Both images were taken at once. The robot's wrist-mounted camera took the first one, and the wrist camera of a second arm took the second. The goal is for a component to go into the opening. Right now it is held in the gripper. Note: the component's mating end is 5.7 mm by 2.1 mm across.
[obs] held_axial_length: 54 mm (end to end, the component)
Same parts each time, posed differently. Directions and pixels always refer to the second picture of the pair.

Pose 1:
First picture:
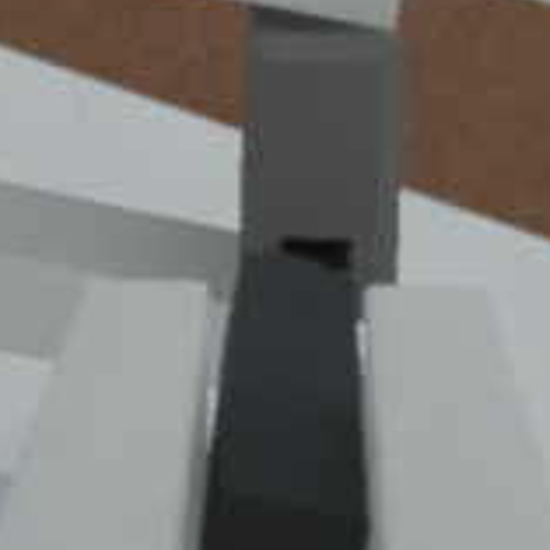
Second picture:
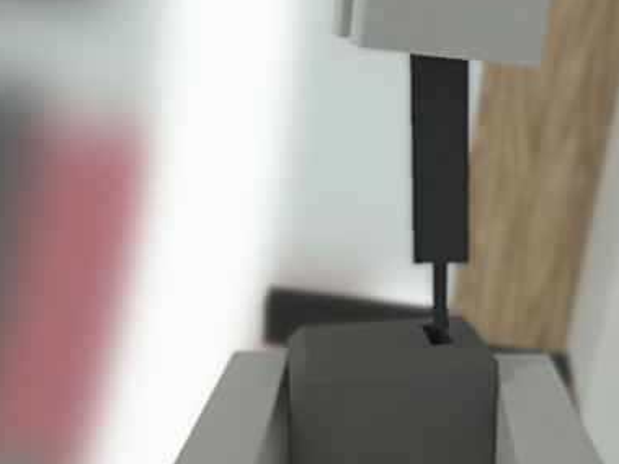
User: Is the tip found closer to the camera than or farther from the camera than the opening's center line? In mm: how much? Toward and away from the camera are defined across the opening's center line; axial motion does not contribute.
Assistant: 2.4 mm closer

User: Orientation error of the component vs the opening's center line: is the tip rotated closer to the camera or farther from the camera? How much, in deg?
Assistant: 1° farther

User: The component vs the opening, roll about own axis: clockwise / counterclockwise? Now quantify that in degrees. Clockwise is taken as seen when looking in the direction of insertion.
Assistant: 12° clockwise

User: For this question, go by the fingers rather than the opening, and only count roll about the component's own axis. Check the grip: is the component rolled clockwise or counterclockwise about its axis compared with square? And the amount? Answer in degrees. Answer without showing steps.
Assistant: 12° clockwise
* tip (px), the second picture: [440, 321]
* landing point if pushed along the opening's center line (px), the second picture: [440, 341]
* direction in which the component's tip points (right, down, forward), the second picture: [0.02, 0.98, 0.19]
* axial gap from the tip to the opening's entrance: 3.0 mm

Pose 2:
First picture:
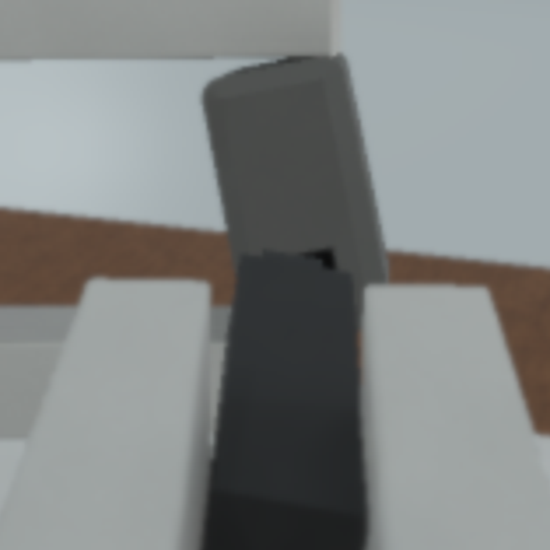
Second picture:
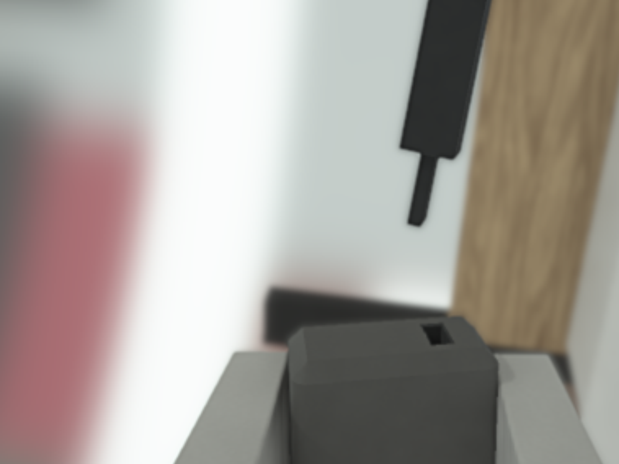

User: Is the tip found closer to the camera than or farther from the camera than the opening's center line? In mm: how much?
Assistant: 0.6 mm closer

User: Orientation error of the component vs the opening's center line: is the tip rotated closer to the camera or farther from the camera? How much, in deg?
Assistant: 3° closer

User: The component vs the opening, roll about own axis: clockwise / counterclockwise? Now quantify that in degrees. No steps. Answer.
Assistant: 22° clockwise

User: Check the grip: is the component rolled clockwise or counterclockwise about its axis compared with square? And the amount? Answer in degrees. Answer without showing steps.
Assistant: 9° clockwise
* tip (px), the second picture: [416, 222]
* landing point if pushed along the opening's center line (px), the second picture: [415, 335]
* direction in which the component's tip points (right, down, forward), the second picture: [-0.19, 0.97, 0.14]
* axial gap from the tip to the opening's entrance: 16.8 mm

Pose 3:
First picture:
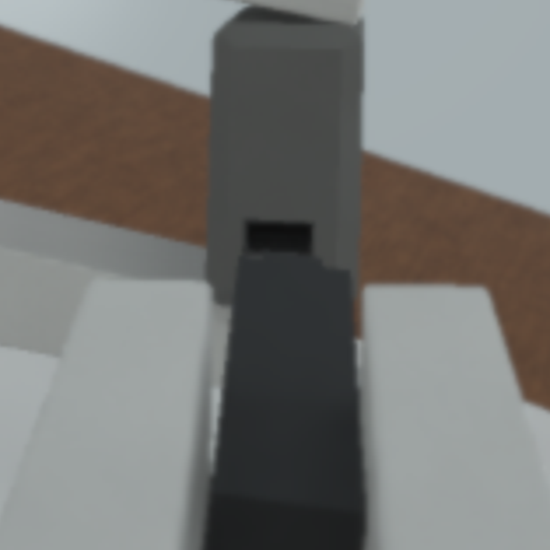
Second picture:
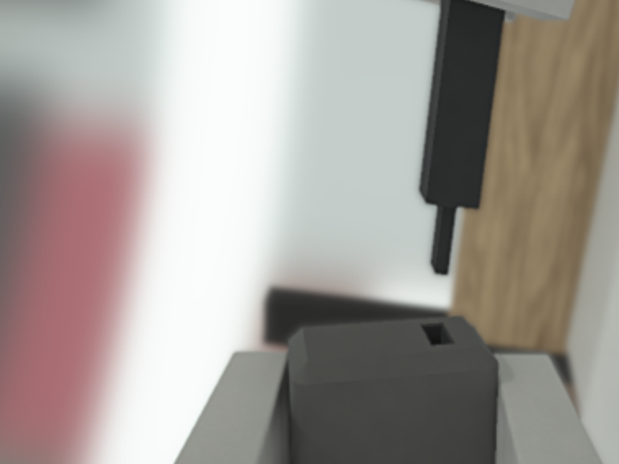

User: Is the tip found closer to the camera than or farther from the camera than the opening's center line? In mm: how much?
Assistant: 1.7 mm farther

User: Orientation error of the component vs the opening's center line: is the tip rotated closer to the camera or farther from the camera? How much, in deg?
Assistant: 4° closer

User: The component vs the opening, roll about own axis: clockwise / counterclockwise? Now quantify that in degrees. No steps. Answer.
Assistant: 6° clockwise

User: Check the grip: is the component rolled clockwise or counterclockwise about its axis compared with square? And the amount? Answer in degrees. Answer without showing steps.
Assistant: 7° clockwise
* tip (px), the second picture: [438, 270]
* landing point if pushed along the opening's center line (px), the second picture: [438, 328]
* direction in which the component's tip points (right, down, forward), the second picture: [-0.11, 0.99, 0.12]
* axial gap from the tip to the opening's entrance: 9.0 mm

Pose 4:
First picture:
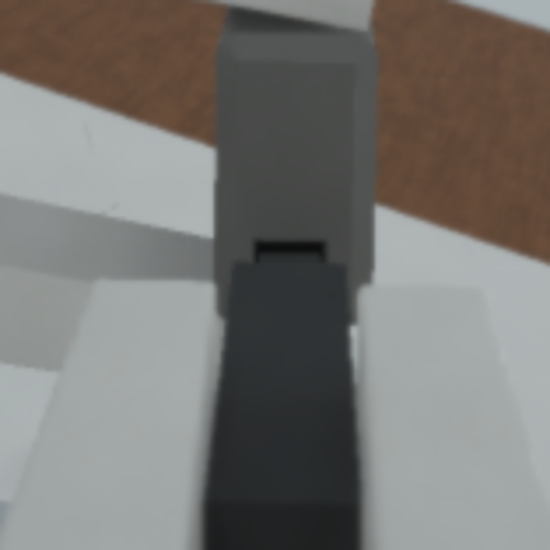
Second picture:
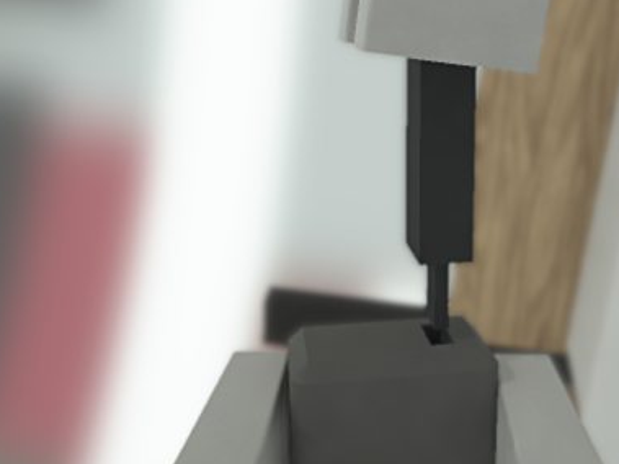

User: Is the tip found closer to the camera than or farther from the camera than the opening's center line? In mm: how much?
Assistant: 0.0 mm

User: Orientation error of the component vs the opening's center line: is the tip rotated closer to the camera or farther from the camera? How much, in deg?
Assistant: 0°

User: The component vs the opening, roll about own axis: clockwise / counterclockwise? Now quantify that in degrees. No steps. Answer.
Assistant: 0°

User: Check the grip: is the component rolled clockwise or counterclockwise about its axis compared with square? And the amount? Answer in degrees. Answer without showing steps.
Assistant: 0°
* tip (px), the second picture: [437, 321]
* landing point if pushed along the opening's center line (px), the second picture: [436, 333]
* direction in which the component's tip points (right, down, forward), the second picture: [0.00, 0.98, 0.18]
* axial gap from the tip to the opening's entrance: 1.9 mm

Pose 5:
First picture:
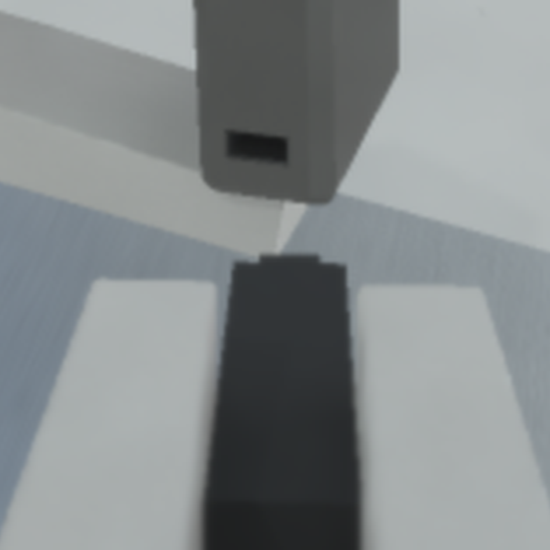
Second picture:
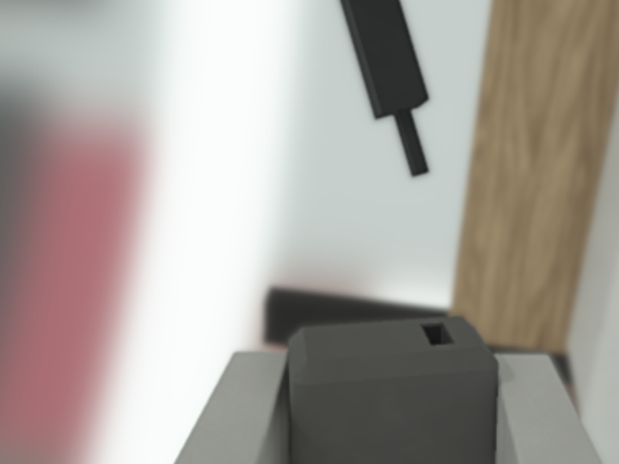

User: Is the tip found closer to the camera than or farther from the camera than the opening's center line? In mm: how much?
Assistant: 9.7 mm farther

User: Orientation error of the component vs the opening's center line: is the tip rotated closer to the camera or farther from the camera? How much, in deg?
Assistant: 13° closer

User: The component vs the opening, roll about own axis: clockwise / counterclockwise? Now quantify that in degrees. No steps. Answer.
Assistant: 0°

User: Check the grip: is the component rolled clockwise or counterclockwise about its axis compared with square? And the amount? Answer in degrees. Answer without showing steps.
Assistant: 0°
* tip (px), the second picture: [420, 175]
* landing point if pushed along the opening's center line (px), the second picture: [419, 306]
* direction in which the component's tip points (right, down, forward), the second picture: [0.28, 0.96, -0.06]
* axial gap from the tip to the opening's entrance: 21.1 mm

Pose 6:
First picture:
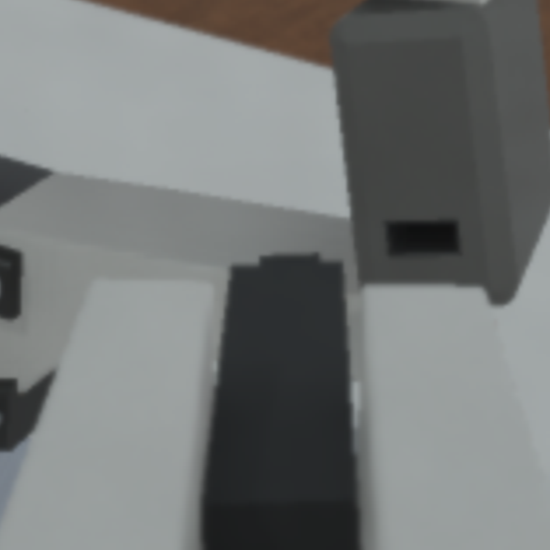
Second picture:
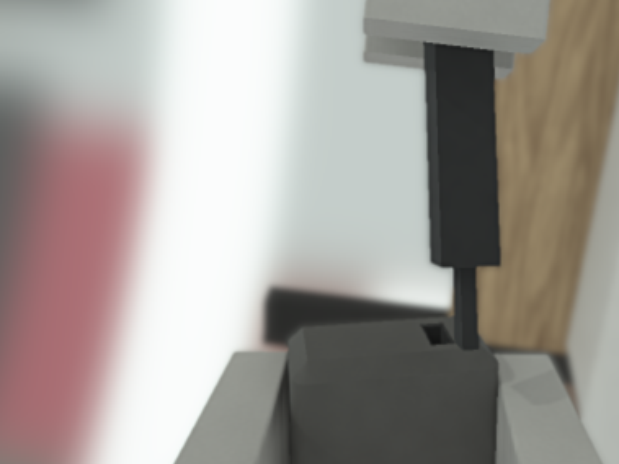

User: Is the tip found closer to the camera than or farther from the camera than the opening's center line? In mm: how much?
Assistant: 11.6 mm closer

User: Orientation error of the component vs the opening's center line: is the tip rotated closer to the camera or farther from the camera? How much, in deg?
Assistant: 15° closer

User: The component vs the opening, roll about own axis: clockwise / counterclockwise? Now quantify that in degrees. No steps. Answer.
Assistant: 4° clockwise

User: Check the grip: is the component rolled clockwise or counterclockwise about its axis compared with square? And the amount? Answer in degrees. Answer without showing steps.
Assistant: 4° counterclockwise
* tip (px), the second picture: [466, 346]
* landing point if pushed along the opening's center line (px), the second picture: [466, 373]
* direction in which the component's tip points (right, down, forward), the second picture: [0.02, 1.00, -0.09]
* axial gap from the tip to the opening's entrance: 3.7 mm
